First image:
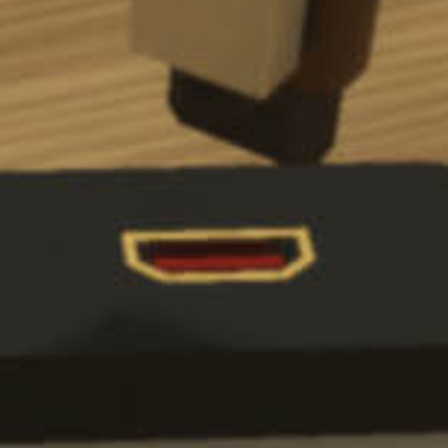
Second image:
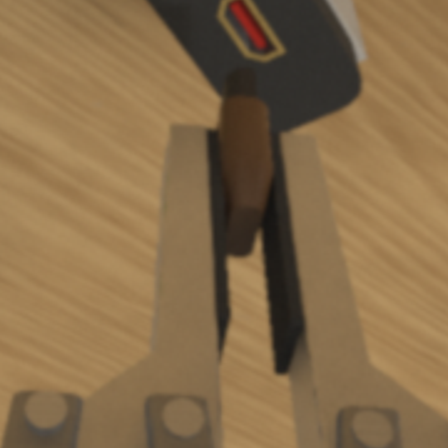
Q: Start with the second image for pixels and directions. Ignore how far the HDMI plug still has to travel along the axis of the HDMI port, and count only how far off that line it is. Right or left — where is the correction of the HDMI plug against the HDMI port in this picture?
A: Right
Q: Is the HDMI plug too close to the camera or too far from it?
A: Too far
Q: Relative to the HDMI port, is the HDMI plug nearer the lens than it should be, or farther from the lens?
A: Farther
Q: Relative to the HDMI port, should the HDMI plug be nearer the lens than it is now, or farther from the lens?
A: Nearer
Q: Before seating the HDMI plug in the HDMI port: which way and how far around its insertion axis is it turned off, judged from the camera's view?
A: clockwise 37.3°
